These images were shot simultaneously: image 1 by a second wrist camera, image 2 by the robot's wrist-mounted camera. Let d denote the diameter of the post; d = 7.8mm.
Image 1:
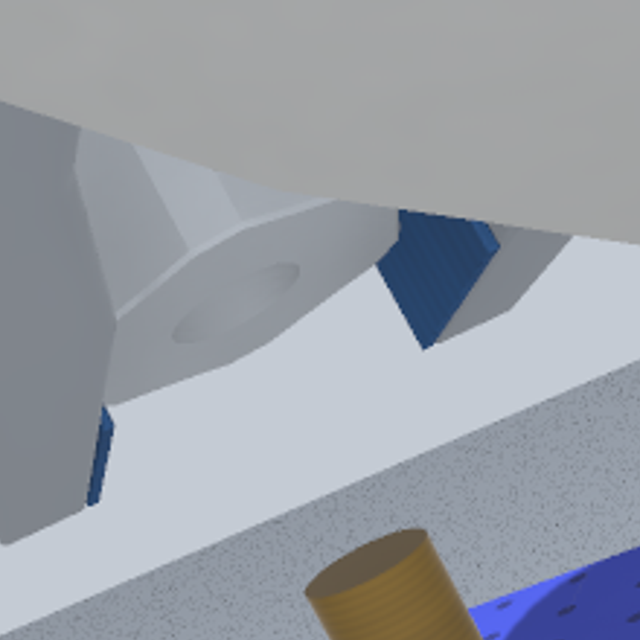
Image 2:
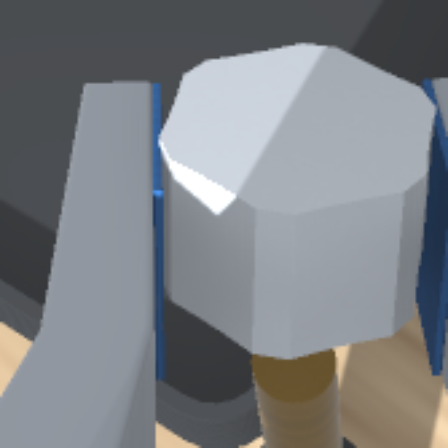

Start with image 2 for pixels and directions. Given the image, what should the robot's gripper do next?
Swing the held object's tail end 7° left and 21° toward the camera, pivoting on its leading end. Shift the held object 0.9 mm left and 1.2 mm toward the camera. Then slide it straight on.
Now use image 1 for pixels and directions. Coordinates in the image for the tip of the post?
(364, 562)
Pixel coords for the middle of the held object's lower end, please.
(236, 304)
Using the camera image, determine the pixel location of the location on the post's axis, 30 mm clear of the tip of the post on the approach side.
(113, 93)
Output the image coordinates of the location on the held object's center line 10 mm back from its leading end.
(157, 157)
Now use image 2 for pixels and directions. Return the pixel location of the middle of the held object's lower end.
(293, 263)
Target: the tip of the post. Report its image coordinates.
(293, 361)
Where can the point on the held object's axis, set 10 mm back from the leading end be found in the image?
(297, 169)
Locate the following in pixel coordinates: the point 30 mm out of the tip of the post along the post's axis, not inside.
(274, 197)
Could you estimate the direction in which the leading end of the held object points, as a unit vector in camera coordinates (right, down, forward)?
[0.01, 0.88, 0.48]
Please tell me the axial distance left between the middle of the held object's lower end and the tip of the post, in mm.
16.6 mm
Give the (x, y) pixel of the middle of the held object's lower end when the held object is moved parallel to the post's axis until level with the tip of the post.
(302, 348)
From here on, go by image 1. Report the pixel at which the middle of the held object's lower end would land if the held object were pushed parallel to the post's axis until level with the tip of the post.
(369, 553)
